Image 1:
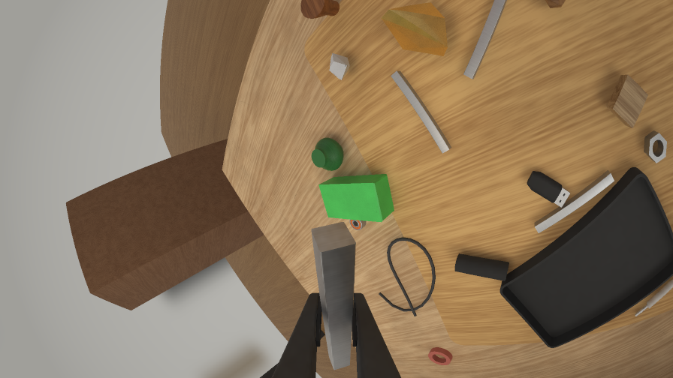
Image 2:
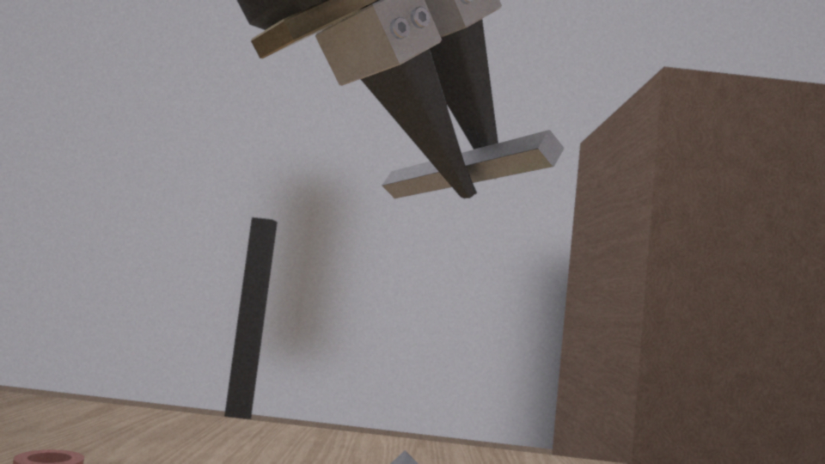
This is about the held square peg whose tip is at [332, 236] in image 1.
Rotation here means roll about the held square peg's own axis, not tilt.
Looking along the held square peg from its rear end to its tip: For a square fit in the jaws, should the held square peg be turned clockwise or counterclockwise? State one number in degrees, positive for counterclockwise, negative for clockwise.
19
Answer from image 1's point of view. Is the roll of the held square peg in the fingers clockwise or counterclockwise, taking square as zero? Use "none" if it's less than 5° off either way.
counterclockwise
